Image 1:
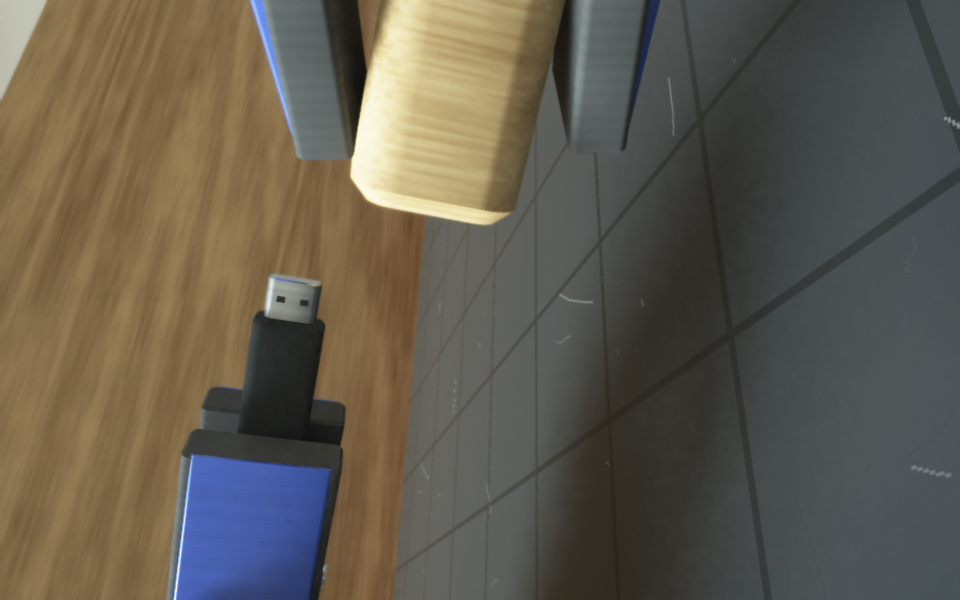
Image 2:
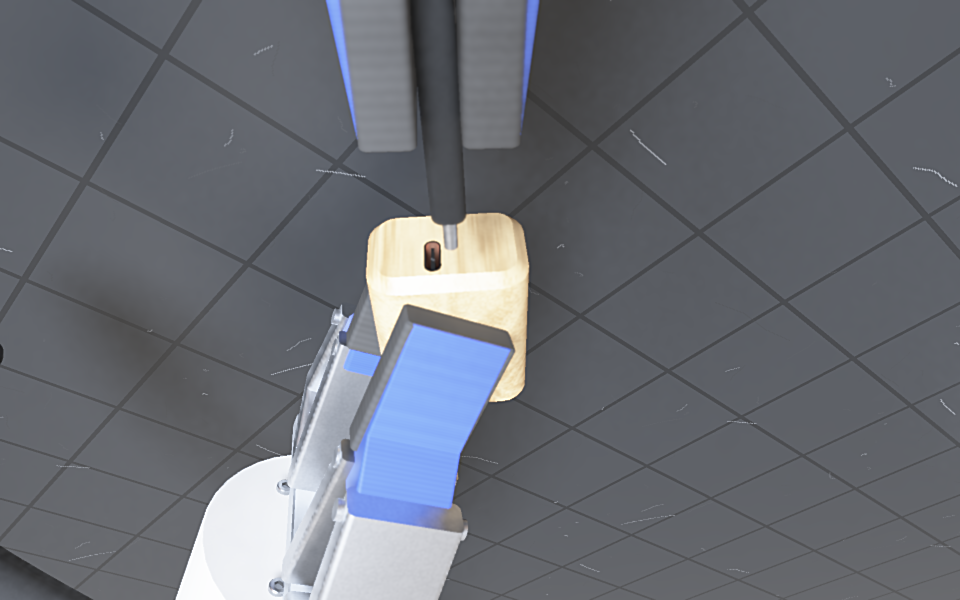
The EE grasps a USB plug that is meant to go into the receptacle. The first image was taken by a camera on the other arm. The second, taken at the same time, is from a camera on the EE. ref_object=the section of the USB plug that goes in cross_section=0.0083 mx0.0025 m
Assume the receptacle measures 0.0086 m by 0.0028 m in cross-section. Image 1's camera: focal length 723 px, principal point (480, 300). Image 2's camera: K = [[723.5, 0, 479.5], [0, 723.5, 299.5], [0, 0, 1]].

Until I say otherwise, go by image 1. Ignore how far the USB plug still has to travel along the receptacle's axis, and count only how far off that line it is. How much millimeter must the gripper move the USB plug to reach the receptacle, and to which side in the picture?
14.0 mm to the right

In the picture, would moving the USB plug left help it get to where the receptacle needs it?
No

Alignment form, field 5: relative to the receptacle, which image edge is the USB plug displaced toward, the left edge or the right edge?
Left edge

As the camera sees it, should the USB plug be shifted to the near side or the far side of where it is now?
the near side

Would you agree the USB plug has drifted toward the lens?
No
